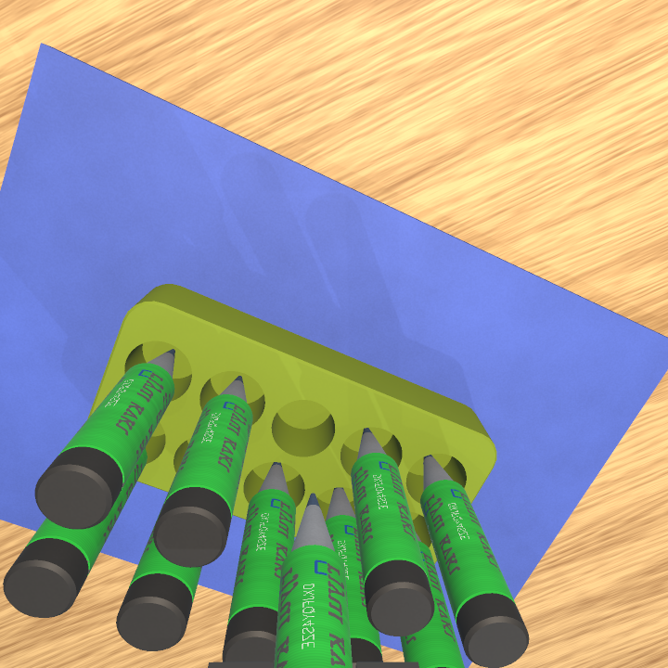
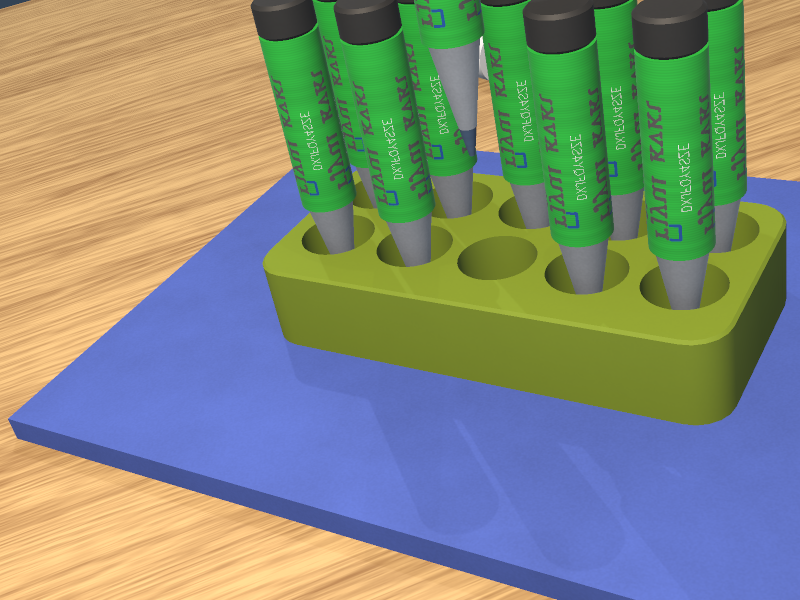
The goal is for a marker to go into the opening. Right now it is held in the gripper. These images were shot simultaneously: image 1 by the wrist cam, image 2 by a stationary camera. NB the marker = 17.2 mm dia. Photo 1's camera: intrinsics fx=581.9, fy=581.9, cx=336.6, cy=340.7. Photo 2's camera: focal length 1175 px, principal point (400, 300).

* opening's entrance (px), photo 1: (303, 428)
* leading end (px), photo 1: (312, 495)
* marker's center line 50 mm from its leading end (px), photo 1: (313, 611)
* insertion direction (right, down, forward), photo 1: [-0.04, -0.32, 0.95]
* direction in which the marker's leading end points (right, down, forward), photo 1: [-0.04, -0.32, 0.95]
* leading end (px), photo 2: (472, 154)
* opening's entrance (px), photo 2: (497, 257)
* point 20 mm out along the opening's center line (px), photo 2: (487, 198)
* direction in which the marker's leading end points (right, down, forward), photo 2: [0.18, 0.82, 0.55]
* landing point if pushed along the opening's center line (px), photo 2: (486, 242)
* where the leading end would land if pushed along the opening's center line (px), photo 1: (312, 450)
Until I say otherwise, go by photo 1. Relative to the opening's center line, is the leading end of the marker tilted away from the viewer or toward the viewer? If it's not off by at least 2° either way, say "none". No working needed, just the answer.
none
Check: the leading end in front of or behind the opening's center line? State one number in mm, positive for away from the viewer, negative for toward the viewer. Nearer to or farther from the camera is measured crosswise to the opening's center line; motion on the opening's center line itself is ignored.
9
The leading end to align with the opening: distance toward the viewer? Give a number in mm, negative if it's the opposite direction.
9
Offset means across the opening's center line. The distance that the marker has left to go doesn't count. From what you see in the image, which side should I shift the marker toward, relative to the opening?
The left
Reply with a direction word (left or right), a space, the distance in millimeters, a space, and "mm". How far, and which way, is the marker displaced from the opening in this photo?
right 4 mm
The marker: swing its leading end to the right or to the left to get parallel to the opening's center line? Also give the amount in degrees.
0°
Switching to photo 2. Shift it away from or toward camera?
Toward
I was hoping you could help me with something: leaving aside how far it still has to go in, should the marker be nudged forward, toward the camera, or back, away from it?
forward
